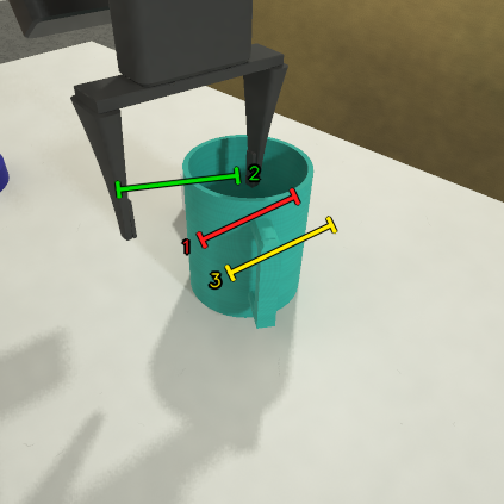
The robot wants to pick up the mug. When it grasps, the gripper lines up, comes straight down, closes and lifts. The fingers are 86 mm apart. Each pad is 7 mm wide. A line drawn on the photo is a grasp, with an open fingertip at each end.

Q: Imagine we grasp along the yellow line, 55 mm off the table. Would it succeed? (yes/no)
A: yes
